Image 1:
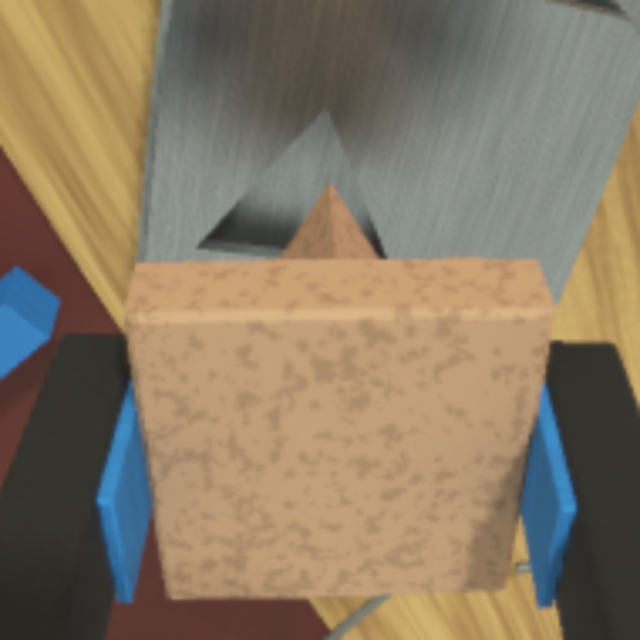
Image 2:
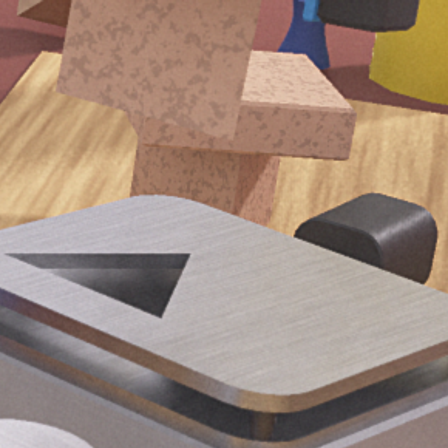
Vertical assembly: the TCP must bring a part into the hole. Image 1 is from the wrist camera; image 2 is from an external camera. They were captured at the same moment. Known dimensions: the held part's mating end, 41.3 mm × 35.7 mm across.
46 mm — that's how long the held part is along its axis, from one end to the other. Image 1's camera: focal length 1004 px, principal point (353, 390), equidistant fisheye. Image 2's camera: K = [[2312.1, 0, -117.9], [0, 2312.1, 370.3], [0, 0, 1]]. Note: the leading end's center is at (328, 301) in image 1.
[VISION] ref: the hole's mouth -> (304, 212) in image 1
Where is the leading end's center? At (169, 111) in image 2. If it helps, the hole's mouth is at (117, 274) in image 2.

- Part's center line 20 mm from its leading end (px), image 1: (332, 368)
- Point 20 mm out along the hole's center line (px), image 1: (306, 269)
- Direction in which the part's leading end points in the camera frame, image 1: [-0.05, -0.62, 0.78]
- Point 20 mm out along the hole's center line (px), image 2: (130, 184)
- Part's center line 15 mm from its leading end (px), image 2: (183, 39)
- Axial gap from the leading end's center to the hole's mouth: 36 mm
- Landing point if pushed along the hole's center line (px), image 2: (145, 273)
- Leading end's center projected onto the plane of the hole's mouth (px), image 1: (323, 192)
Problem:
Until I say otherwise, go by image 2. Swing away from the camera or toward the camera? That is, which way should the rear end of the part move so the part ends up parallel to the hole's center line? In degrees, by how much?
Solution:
Toward, 5 deg
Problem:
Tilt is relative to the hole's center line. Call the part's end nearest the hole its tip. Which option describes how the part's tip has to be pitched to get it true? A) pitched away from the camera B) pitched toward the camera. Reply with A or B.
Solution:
A
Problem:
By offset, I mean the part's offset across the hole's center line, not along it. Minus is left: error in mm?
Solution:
6 mm
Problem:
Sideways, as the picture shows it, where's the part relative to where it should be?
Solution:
Too far right
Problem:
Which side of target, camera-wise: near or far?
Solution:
Far.
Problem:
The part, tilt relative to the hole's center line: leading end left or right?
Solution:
Left
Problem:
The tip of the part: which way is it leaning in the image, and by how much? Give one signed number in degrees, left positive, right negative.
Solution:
3°
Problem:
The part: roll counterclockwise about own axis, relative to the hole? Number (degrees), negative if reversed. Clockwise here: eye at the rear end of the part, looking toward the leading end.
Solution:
10
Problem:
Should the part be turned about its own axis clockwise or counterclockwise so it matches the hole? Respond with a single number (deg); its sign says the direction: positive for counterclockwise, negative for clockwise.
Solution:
-10
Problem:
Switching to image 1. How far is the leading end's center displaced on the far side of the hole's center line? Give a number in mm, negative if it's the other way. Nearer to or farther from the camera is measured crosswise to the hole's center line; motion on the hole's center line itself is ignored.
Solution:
-5
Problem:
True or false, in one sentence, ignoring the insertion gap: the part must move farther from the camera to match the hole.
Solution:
True, it must move farther from the camera.
